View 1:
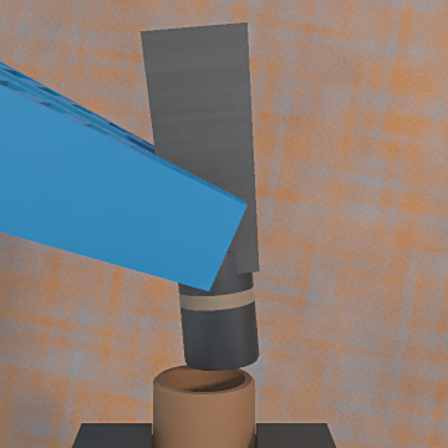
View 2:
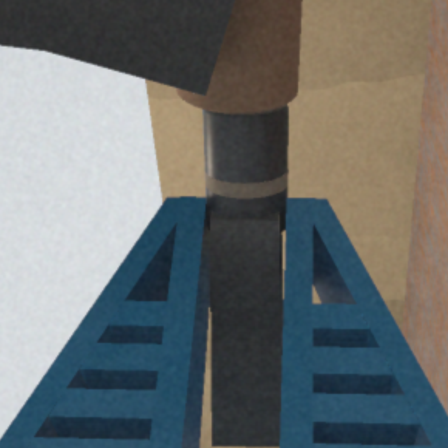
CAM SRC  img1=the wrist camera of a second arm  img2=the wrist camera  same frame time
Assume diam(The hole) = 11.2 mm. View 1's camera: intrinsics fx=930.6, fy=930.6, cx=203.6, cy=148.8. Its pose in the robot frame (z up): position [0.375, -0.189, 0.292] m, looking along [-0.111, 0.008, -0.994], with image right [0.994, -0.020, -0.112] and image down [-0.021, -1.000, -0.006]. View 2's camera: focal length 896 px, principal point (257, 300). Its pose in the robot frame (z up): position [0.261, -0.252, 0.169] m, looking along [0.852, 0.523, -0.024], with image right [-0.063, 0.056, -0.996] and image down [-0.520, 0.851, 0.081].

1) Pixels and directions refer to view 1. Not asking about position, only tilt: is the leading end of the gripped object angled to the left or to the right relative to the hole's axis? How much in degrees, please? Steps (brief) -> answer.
Leading end at (222, 360)
30 mm back along its center line: (203, 140)
If it were straight, that would be at (222, 140)
The difference has a component of 19.0 px to the left
At about 7.47 px/mm, that's 19.0 / 7.47 = 2.5 mm
Its tail end leans asin(2.5 / 30) = 5° that way, so its leading end points to the right
Final answer: Right, 5°

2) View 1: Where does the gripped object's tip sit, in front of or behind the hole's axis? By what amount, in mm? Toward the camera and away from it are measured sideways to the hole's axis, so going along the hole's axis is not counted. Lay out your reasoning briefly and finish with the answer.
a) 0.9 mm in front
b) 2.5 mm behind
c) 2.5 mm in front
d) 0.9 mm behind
View 1: leading end at (222, 360), hole at (204, 378)
View 2: leading end at (245, 103), hole at (237, 92)
Let g be the gap along the axis, d the offset away from view 1's camera, and s the offset to the right in view 1
s ≈ 2.5 mm
In view 1 it looks 2.3 mm out along the axis: 0.95 g + 0.31 d = 2.3
In view 2 it looks 1.0 mm across the axis (right is positive): 1.0 d + 0.05 s = 1.0
Solving: g = 2.1 mm, d = 0.9 mm
Final answer: d

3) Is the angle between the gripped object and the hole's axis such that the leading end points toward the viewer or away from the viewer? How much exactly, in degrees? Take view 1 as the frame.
Toward, 2°
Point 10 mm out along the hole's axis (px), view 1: (204, 305)
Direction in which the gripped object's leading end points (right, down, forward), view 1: [0.08, 1.00, 0.04]
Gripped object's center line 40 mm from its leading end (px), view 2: (249, 388)
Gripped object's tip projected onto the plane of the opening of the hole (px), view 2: (245, 85)
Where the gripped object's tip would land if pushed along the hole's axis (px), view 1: (222, 376)
